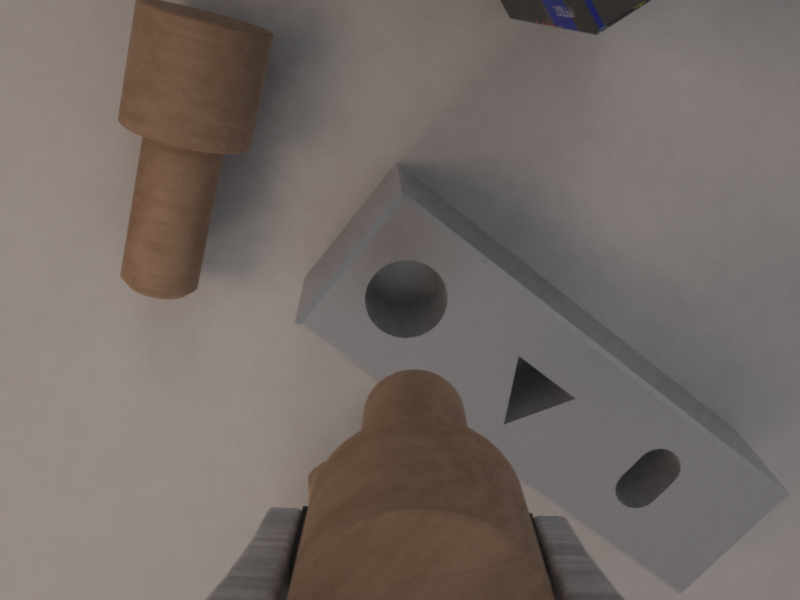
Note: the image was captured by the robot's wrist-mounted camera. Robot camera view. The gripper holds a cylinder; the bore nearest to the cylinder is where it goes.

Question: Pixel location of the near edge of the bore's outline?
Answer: (401,260)
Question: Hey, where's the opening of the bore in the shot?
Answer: (406,299)
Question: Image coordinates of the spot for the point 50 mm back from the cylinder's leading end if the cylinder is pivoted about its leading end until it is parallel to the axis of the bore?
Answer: (433,593)
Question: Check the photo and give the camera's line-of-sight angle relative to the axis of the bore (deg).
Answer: 20°
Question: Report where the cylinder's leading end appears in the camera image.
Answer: (413,413)
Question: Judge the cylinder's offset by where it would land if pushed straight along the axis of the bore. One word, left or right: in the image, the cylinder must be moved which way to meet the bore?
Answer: right
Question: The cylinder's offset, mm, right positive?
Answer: -1.2 mm
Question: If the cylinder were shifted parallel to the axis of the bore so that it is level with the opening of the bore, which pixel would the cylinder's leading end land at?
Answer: (404,329)
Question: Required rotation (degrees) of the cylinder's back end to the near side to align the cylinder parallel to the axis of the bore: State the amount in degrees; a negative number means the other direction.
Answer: -7
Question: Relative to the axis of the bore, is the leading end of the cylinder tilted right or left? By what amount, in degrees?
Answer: right, 2°
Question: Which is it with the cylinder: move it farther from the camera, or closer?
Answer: Move it closer to the camera, 7.4 mm.
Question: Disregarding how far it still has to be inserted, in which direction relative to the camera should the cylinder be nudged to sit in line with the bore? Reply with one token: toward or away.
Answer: toward
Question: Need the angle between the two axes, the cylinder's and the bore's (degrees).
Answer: 7°
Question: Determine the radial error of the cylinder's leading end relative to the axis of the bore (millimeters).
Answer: 7.5 mm
